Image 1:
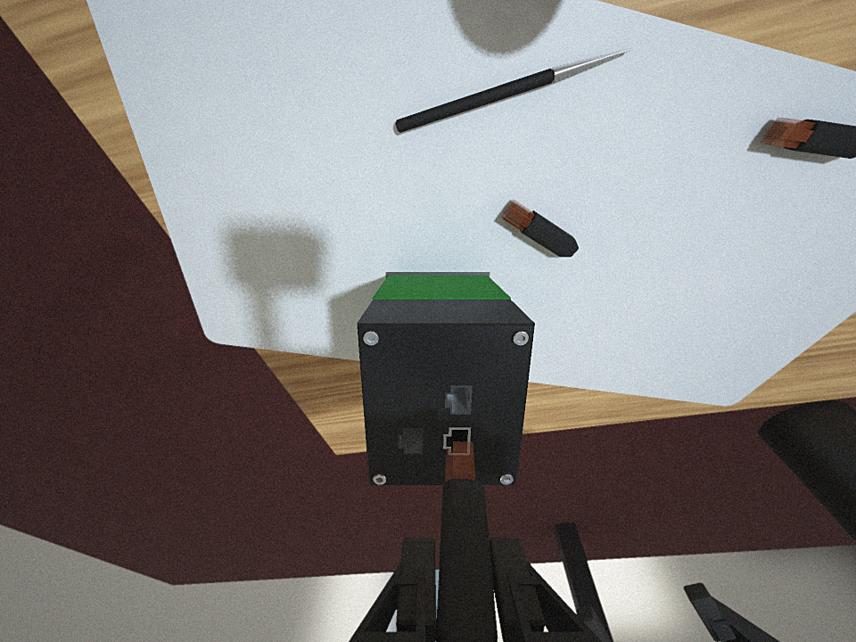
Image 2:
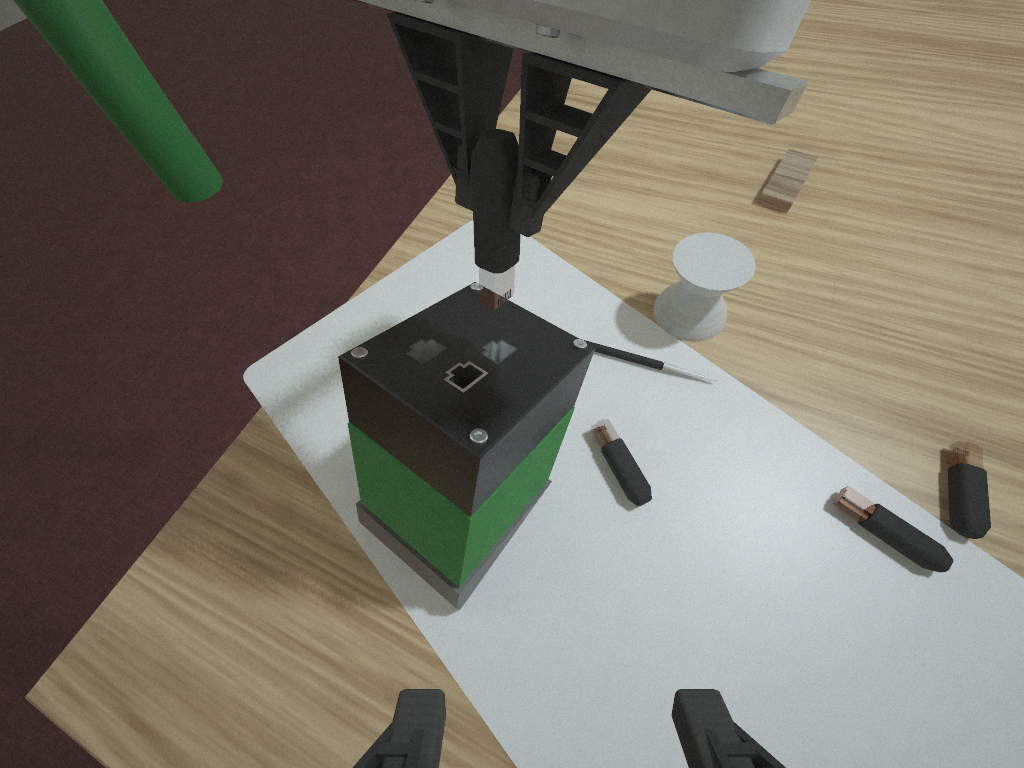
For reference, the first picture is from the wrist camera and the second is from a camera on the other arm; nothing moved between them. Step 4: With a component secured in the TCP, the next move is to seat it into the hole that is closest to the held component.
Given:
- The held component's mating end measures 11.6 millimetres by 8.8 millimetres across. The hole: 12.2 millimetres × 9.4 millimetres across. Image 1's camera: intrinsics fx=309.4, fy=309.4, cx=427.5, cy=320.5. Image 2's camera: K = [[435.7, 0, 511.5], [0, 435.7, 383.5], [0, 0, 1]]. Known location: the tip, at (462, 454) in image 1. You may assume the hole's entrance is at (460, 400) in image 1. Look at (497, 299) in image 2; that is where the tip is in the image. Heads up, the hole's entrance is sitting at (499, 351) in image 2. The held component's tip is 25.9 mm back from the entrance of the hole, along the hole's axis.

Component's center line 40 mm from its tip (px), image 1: (465, 595)
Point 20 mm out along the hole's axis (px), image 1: (466, 431)
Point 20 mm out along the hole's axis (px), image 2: (506, 310)
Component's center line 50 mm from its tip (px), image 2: (497, 149)
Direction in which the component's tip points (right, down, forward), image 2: [-0.03, 0.70, 0.71]
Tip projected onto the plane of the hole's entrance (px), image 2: (489, 354)
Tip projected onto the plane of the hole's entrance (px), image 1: (455, 409)
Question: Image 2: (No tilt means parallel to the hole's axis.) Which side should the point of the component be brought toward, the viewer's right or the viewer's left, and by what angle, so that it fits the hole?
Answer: The viewer's left, 7°
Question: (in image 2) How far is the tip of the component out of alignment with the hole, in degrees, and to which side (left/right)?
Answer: 7 degrees, right
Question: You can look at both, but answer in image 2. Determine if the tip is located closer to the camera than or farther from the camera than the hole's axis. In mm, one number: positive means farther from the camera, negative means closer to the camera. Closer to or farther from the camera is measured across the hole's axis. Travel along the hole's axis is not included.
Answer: -3
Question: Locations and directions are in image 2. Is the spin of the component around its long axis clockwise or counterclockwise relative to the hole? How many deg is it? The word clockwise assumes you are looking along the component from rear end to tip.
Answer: 0°
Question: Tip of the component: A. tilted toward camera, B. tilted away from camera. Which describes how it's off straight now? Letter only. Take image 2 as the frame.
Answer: B
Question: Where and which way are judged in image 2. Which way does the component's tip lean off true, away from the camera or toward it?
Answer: Away
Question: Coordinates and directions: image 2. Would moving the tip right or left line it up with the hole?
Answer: Right
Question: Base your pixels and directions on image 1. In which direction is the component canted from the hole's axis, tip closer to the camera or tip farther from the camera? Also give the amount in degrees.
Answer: Closer, 4°
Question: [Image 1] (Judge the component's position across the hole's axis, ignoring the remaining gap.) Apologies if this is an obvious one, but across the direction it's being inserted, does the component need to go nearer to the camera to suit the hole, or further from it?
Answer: nearer
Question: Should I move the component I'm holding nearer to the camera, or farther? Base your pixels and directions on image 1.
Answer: I should move it nearer.
